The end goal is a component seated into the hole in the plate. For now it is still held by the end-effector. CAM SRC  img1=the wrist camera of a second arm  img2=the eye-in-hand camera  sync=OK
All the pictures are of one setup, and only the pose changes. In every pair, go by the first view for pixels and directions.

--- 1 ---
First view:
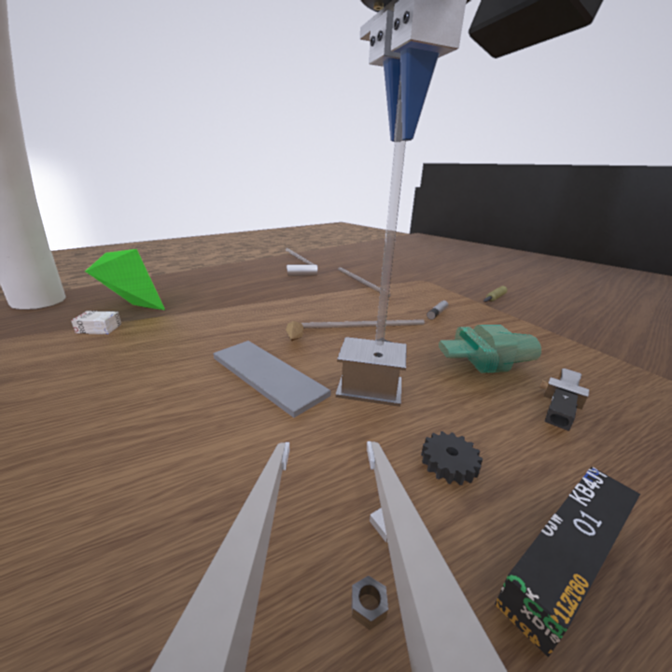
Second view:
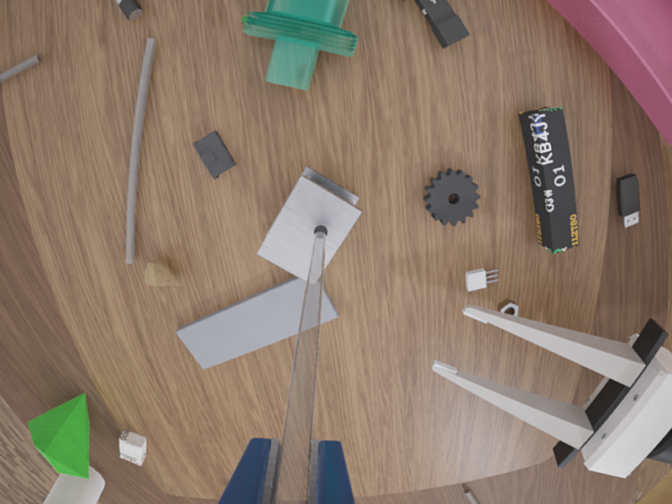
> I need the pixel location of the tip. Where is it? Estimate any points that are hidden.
[379, 343]

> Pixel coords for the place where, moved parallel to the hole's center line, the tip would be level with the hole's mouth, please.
[378, 354]

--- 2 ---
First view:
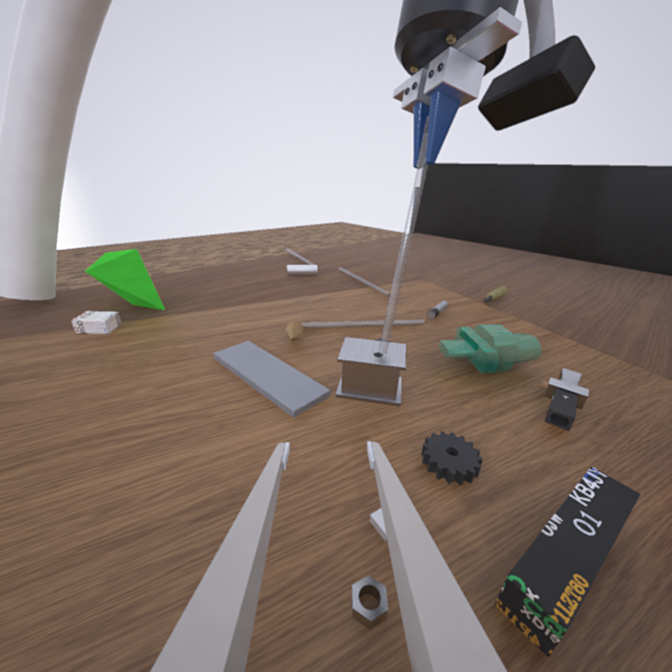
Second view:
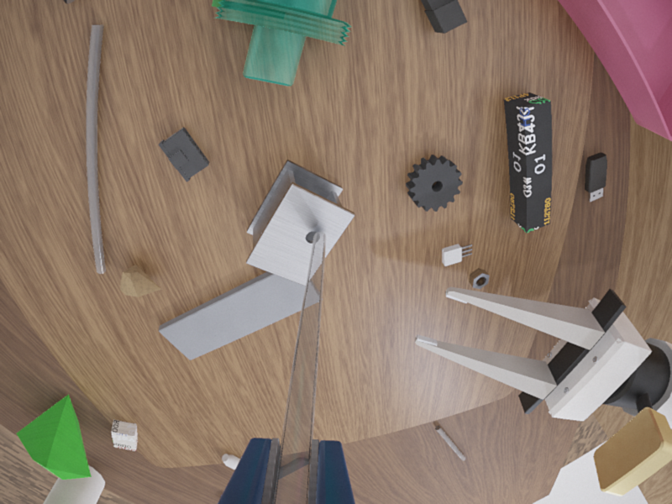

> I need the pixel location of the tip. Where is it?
[382, 352]

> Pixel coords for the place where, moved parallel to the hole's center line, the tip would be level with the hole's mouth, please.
[382, 356]

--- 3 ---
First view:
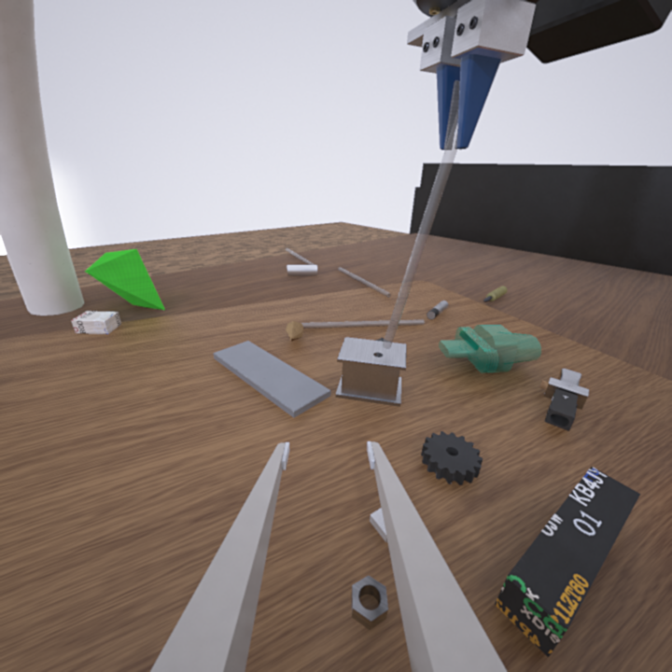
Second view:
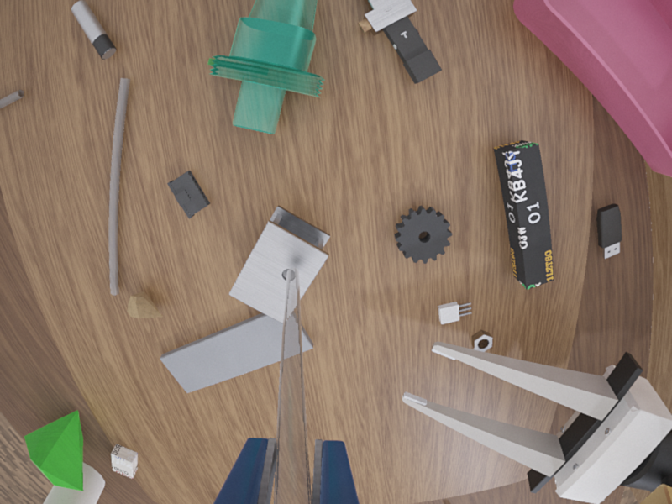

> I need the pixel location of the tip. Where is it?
[386, 346]

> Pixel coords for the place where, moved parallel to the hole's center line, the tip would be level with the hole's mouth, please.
[385, 356]

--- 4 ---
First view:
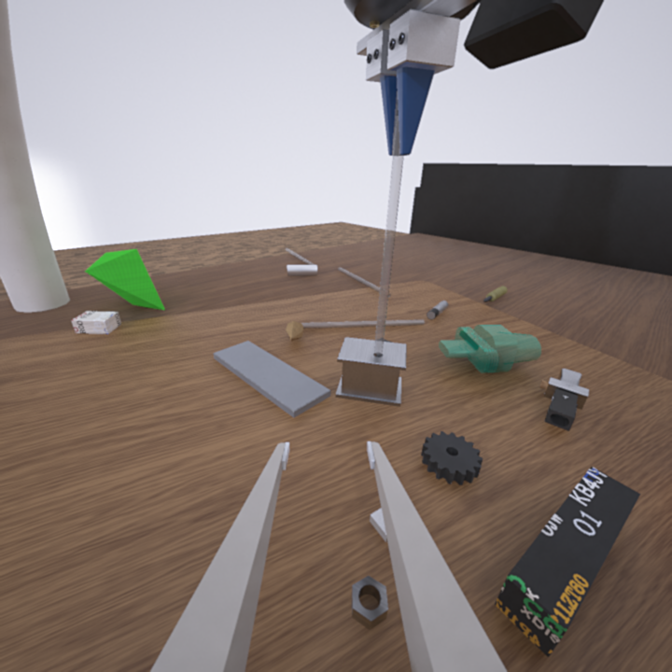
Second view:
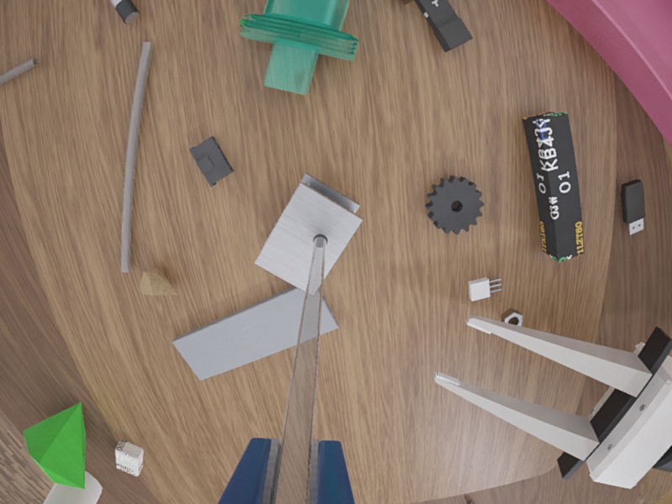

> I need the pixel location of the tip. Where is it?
[378, 352]

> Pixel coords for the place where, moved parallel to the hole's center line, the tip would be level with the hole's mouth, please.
[377, 354]
